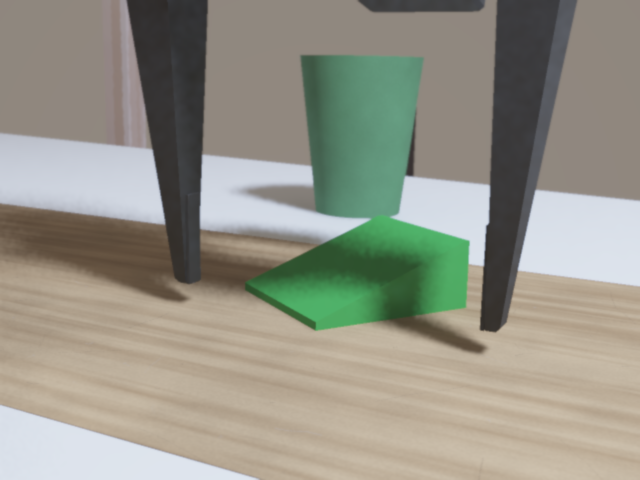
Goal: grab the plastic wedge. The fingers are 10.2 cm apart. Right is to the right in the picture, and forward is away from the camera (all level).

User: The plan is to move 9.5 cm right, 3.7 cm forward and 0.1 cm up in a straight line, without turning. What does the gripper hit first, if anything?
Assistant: The plastic wedge
